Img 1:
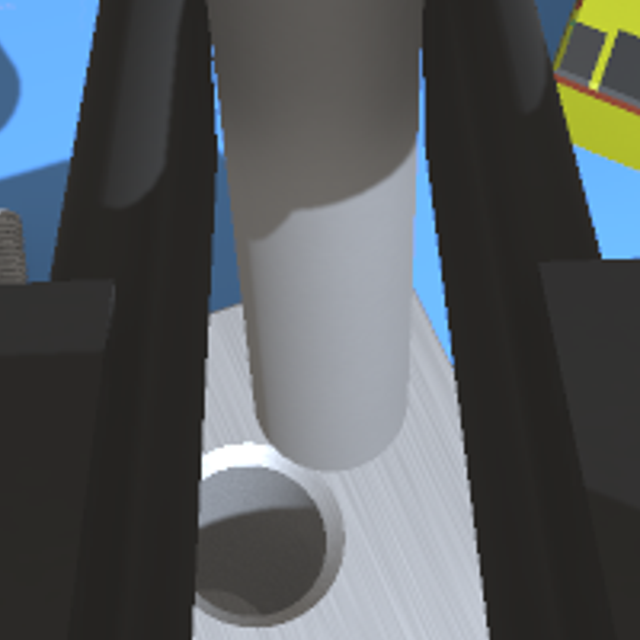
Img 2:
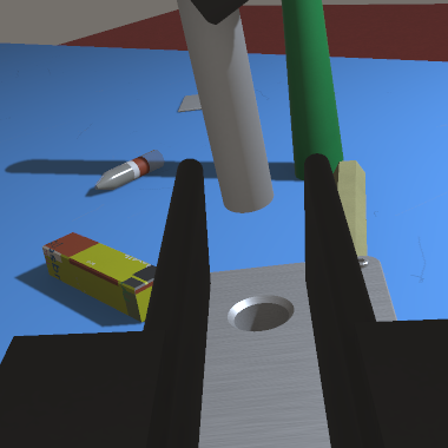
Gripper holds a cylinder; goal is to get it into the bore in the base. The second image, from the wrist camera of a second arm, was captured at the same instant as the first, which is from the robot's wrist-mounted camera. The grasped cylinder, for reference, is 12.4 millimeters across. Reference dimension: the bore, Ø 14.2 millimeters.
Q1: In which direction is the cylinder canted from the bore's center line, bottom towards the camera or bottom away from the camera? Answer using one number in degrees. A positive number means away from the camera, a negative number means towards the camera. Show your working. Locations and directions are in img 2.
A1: Bottom at [248, 198]
30 mm back along its center line: [225, 86]
If it were straight, that would be at [231, 78]
The difference has a component of 5.2 px towards the camera
At about 1.06 px/mm, that's 5.2 / 1.06 = 4.9 mm
Its top leans asin(4.9 / 30) = 9° that way, so its bottom points away from the camera
Final answer: 9

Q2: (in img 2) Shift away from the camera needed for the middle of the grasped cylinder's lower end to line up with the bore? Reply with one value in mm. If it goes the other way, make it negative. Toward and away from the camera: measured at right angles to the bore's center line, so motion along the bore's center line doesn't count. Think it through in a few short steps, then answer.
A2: Img 2: bottom at [248, 198], bore at [260, 312]
Img 1: bottom at [330, 396], bore at [252, 533]
Let g be the gap along the axis, d the offset away from img 2's camera, and s the offset to the right in img 2
s ≈ 1.2 mm
In img 2 it looks 27.4 mm out along the axis: 0.86 g + 0.52 d = 27.4
In img 1 it looks 2.4 mm across the axis (right is positive): 0.7 d + 0.71 s = 2.4
Solving: g = 30.5 mm, d = 2.2 mm
Final answer: -2.2

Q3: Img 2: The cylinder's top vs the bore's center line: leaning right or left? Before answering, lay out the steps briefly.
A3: Bottom at [248, 198]
30 mm back along its center line: [225, 86]
If it were straight, that would be at [231, 78]
The difference has a component of 6.9 px left
At about 4.44 px/mm, that's 6.9 / 4.44 = 1.6 mm
Its top leans asin(1.6 / 30) = 3° that way, so its bottom points right
Final answer: left
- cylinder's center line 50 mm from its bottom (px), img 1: [318, 76]
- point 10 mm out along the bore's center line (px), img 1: [266, 492]
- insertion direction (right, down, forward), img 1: [-0.15, 0.61, 0.78]
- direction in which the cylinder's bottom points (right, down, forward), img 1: [0.02, 0.59, 0.81]
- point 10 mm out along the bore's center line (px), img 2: [255, 278]
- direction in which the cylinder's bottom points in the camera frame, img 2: [0.17, 0.84, 0.51]
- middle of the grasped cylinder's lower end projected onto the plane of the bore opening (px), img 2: [264, 307]
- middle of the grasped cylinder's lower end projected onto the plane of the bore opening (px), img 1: [279, 534]

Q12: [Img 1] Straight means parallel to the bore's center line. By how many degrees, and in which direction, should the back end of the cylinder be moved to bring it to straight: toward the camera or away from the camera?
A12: 5°, away from the camera

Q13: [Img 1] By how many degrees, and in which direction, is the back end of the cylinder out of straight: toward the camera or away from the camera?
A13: 5°, toward the camera
